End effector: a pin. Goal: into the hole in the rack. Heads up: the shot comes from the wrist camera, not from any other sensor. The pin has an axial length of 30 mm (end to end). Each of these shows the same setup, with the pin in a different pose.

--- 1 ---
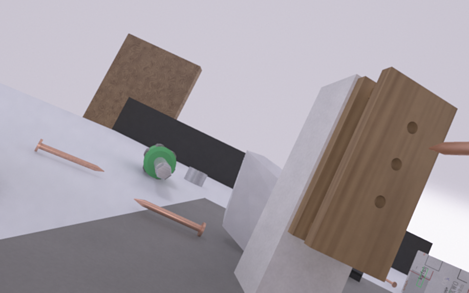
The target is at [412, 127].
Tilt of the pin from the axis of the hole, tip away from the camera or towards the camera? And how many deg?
0°

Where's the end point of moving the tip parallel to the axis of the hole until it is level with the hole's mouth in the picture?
[403, 148]

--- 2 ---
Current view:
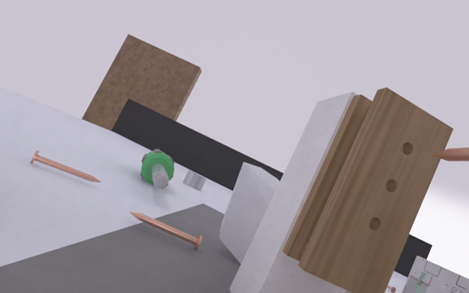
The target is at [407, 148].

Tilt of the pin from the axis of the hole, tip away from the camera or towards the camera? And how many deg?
1° away

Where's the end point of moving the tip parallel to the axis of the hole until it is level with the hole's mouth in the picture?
[407, 154]

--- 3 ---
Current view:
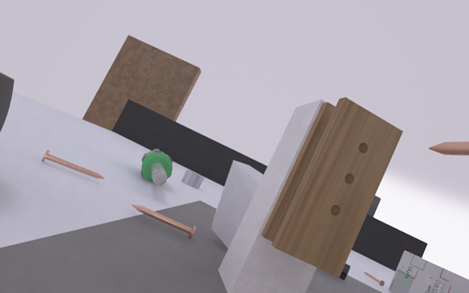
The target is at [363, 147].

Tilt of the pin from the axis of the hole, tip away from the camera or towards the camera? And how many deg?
0°

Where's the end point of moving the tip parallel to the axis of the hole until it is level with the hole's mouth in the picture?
[363, 147]

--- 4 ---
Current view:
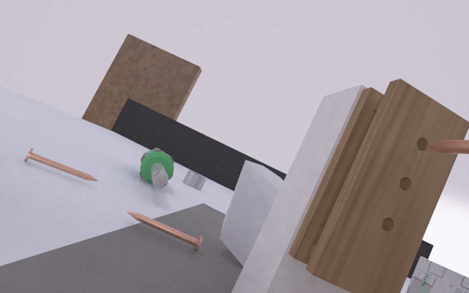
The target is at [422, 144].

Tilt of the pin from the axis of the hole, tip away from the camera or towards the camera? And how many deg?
0°

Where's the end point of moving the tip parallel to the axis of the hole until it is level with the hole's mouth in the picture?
[418, 146]

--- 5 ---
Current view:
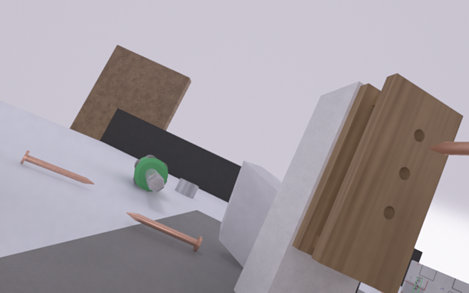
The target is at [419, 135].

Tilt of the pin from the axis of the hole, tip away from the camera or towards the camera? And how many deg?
2° away

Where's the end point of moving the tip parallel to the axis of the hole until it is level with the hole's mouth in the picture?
[409, 149]

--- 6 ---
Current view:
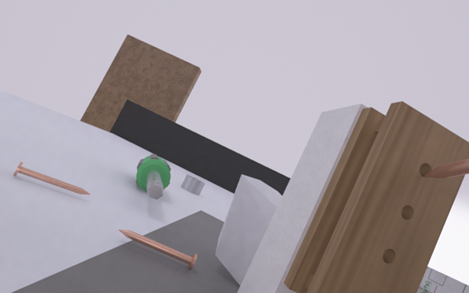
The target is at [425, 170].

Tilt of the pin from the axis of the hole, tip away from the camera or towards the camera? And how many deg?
5° towards

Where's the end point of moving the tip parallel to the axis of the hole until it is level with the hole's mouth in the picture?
[424, 175]

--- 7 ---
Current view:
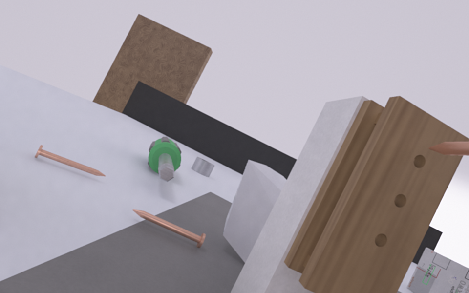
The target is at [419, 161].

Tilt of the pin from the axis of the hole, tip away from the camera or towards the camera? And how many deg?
2° towards

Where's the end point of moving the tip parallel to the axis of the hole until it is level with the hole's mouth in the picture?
[420, 147]

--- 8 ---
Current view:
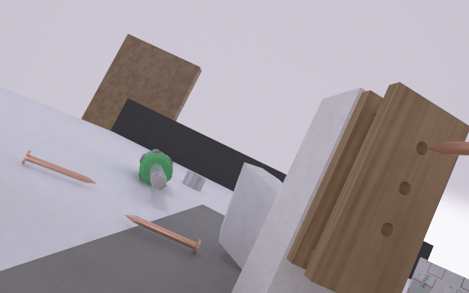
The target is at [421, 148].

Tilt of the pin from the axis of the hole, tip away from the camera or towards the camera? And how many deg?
0°

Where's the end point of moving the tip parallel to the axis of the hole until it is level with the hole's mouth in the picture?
[421, 148]
